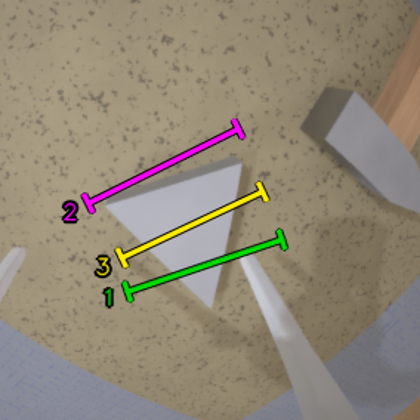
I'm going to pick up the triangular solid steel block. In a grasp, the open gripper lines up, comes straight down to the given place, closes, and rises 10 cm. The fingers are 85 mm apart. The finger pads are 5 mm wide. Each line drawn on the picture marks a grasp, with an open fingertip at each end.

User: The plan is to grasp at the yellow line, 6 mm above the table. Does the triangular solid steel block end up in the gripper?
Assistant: Yes
